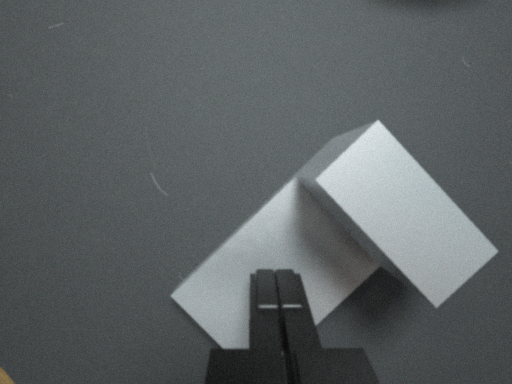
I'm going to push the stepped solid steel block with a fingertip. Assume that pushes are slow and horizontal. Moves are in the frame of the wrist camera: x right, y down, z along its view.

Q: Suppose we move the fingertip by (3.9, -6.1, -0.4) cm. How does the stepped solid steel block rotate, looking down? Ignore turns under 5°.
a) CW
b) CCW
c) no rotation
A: a

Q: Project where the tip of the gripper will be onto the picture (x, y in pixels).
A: (362, 153)

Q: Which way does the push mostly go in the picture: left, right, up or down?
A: up
